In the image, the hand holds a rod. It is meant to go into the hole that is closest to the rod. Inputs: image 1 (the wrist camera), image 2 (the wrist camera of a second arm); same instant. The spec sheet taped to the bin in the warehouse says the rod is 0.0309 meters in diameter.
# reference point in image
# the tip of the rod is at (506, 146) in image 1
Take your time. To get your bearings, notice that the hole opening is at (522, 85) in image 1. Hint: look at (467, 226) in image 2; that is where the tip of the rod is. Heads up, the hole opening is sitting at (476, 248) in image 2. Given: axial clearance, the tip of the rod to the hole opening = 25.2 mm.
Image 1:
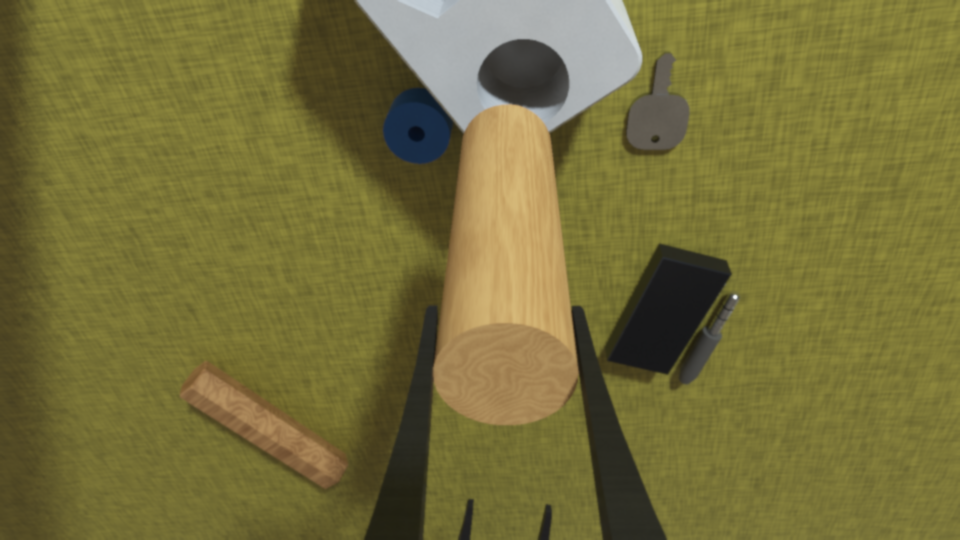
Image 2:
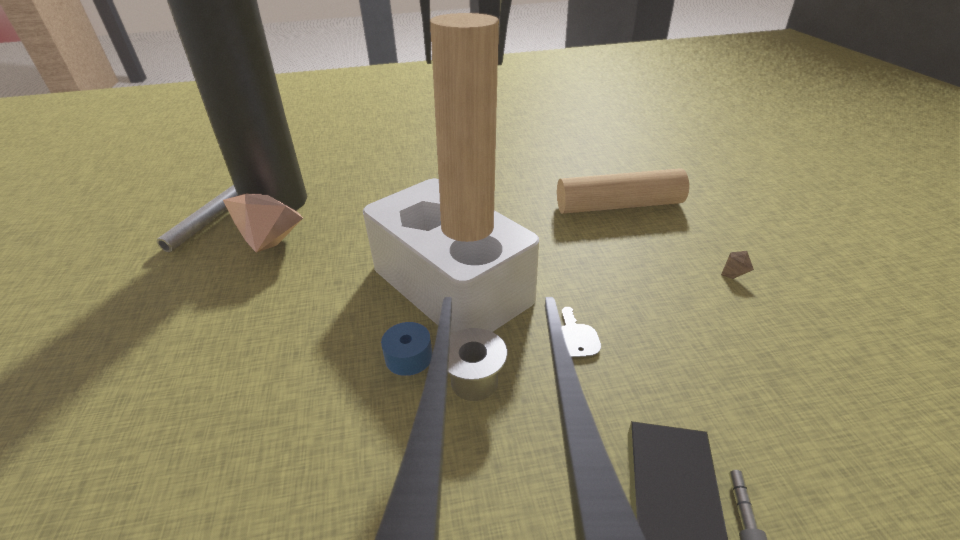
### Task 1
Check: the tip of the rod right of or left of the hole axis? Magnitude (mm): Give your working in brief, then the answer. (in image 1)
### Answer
Leading end at (506, 146), hole at (522, 85)
Gap along the axis ≈ 25.2 mm
Pushed straight in, it lands at (508, 115)
Its miss has a component of 12.3 px left
Scale that way ≈ 2.69 px/mm
Offset = 12.3 / 2.69 = 4.6 mm
So: 4.6 mm left

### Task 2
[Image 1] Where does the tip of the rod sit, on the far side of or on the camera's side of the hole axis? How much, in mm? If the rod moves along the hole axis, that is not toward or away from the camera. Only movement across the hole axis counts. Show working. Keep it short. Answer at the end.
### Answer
Image 1: leading end at (506, 146), hole at (522, 85)
Image 2: leading end at (467, 226), hole at (476, 248)
Let g be the gap along the axis, d the offset away from image 1's camera, and s the offset to the right in image 1
s ≈ -4.6 mm
In image 1 it looks 20.6 mm out along the axis: 0.38 g + 0.93 d + 0.02 s = 20.6
In image 2 it looks 13.1 mm out along the axis: 0.81 g - 0.59 d + 0.01 s = 13.1
Solving: g = 25.0 mm, d = 12.0 mm
So: 12.0 mm to the far side

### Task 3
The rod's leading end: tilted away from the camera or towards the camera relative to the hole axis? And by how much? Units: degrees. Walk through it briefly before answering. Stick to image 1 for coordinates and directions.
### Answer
Leading end at (506, 146)
50 mm back along its center line: (506, 224)
If it were straight, that would be at (500, 227)
The difference has a component of 2.9 px towards the camera
At about 2.9 px/mm, that's 2.9 / 2.9 = 1.0 mm
Its tail end leans asin(1.0 / 50) = 1° that way, so its leading end points away from the camera
So: 1 degree away

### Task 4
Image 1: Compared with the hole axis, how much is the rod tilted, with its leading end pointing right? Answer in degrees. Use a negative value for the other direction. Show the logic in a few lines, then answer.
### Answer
Leading end at (506, 146)
50 mm back along its center line: (506, 224)
If it were straight, that would be at (500, 227)
The difference has a component of 5.7 px right
At about 3.49 px/mm, that's 5.7 / 3.49 = 1.6 mm
Its tail end leans asin(1.6 / 50) = 2° that way, so its leading end points left
So: -2
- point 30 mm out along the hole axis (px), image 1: (521, 120)
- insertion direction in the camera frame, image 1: [0.07, -0.61, 0.79]
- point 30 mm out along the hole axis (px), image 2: (474, 208)
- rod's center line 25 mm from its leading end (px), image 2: (466, 188)
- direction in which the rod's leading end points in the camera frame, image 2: [0.00, 0.79, 0.61]
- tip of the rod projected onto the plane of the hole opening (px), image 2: (469, 260)
